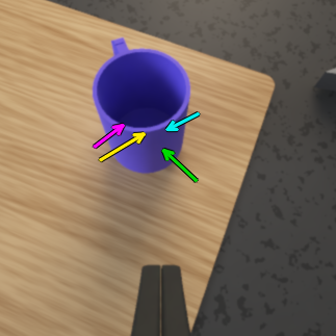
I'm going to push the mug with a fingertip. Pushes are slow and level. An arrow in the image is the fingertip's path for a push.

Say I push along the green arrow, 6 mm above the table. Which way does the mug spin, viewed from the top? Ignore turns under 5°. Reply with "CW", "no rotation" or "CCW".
no rotation
